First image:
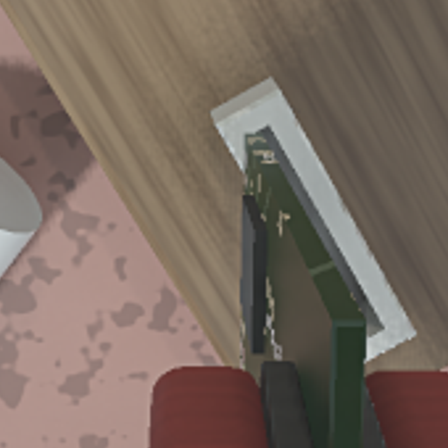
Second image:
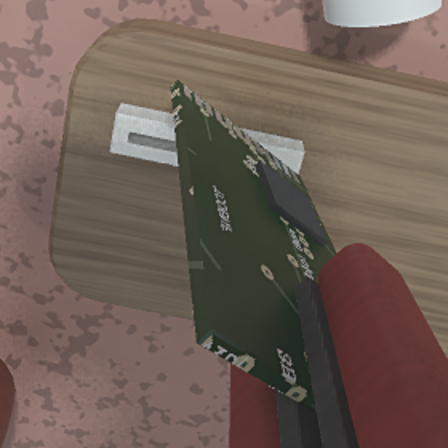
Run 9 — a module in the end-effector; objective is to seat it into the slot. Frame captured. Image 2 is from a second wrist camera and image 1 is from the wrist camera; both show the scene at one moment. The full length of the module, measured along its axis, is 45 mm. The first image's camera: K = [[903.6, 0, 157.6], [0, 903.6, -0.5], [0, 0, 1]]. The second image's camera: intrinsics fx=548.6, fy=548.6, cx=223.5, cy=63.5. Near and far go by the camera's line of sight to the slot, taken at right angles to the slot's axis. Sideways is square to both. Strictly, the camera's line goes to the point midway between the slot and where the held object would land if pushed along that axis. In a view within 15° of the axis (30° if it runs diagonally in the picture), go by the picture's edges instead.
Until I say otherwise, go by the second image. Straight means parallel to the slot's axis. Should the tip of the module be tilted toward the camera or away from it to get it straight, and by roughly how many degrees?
Away from the camera, 1.8°
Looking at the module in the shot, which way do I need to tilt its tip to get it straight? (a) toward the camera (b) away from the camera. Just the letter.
b
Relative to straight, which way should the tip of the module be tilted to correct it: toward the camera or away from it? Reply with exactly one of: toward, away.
away
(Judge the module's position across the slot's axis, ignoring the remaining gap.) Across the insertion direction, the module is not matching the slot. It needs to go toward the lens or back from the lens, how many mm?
Back from the lens, 6.6 mm.
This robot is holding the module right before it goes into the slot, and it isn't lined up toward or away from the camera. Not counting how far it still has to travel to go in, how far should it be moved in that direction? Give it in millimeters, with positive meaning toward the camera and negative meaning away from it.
-6.6 mm
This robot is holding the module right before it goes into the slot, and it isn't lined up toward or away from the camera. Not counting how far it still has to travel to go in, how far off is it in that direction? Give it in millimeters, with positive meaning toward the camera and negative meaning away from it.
+6.6 mm
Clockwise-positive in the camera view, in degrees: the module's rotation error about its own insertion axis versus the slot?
30.6°
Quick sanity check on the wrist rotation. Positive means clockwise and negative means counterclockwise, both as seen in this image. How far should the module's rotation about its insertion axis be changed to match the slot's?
-30.6°
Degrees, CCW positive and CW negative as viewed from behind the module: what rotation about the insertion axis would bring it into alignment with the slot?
30.6°
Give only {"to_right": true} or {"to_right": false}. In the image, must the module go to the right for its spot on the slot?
{"to_right": false}
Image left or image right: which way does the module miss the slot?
Image right
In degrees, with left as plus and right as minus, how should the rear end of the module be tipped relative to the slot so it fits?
+9.2°
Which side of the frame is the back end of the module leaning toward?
Right
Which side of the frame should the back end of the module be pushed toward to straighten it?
Left
